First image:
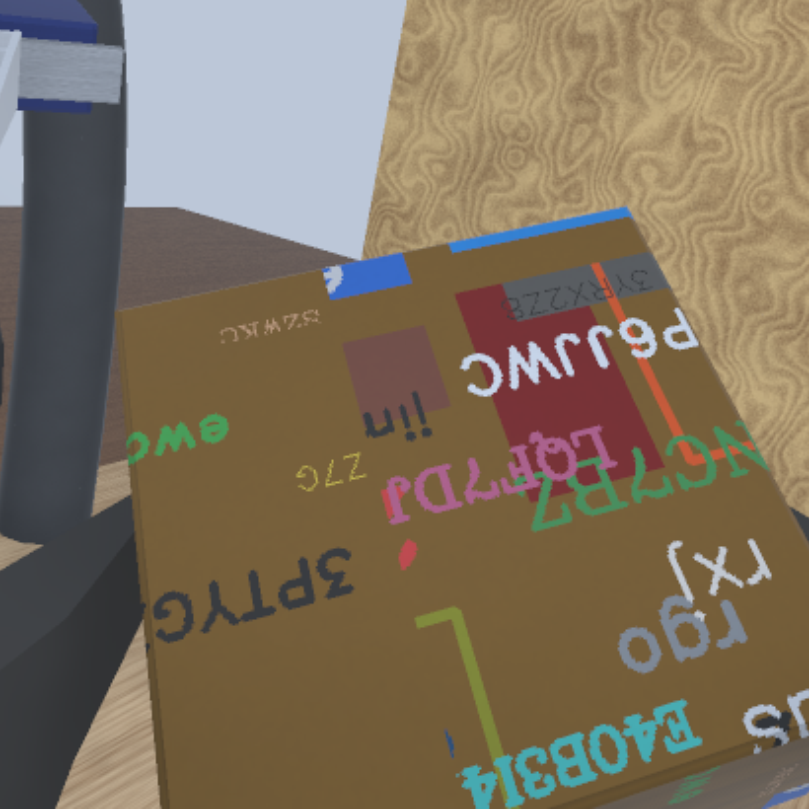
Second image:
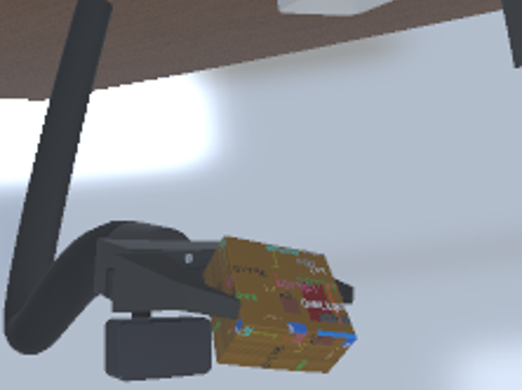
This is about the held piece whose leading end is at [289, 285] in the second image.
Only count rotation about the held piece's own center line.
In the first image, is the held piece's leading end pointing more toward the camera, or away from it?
Away
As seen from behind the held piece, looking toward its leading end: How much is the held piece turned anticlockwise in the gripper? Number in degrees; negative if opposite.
17
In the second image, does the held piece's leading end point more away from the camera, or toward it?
Toward
